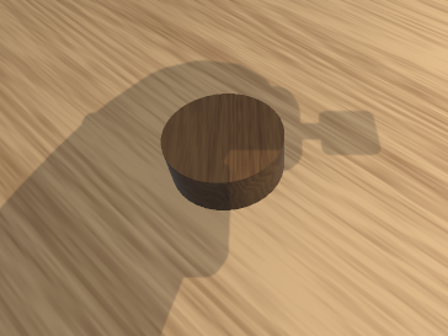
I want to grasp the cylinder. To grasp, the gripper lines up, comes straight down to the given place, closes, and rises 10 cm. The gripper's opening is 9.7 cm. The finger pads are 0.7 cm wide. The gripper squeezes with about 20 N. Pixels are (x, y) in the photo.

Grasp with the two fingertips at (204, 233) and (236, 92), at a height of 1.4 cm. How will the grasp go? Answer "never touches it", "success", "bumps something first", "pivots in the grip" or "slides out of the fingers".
success
